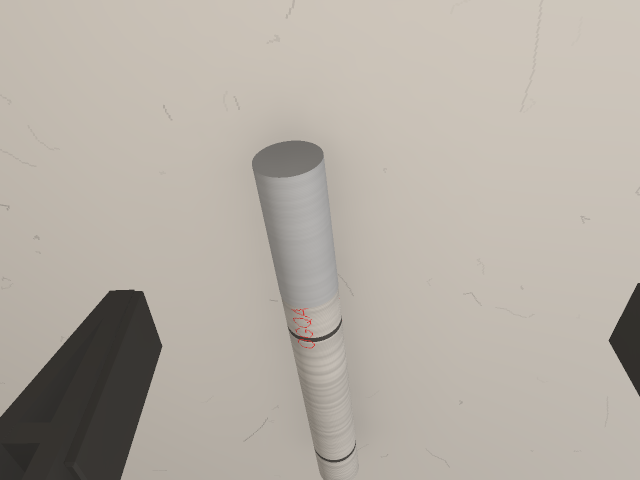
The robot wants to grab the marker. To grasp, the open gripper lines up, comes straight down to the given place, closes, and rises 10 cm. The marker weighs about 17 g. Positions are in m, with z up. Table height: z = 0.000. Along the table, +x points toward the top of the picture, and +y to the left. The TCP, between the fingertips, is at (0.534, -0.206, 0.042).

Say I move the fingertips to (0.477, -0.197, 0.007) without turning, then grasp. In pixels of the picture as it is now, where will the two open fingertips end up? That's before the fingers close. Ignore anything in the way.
(192, 359) and (473, 355)

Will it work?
Yes.

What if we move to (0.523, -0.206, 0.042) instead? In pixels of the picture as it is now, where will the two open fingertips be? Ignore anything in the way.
(165, 356) and (599, 351)
